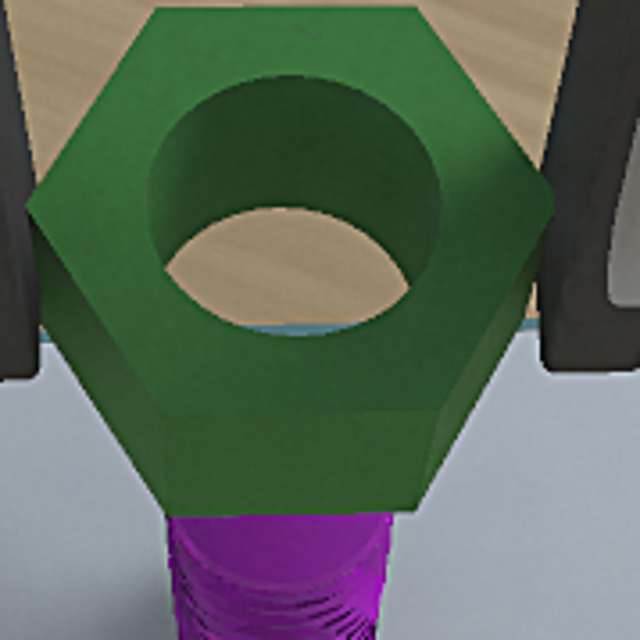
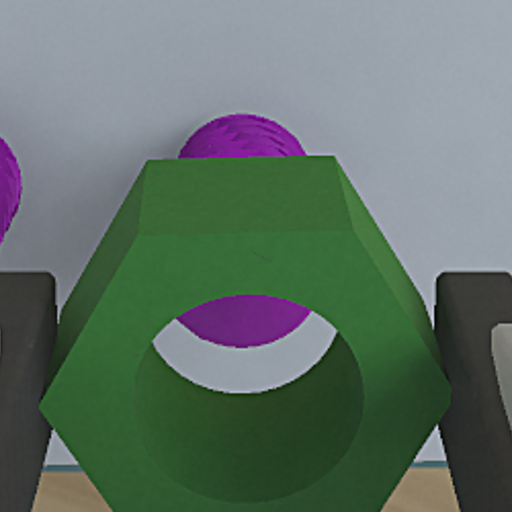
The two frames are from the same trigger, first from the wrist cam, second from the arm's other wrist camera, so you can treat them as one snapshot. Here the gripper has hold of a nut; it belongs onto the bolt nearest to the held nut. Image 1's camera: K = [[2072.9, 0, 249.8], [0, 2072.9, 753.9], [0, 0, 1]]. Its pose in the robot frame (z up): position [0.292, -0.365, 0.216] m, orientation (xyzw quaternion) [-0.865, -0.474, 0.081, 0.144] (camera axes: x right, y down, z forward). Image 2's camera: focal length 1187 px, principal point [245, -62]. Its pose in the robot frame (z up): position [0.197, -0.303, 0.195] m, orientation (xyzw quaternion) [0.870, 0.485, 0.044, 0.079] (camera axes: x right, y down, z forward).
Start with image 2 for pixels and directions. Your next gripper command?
Move the nut 4 mm to the far side. Then slide it straight on.
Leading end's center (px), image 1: [283, 325]
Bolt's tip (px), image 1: [280, 483]
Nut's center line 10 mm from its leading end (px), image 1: [291, 237]
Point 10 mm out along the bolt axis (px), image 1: [281, 411]
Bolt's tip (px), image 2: [241, 274]
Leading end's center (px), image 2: [243, 303]
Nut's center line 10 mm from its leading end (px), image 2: [246, 372]
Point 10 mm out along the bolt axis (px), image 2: [241, 328]
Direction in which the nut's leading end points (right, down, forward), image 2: [-0.03, -0.21, 0.98]
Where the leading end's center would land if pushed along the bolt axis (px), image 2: [243, 233]
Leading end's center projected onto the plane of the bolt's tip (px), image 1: [281, 428]
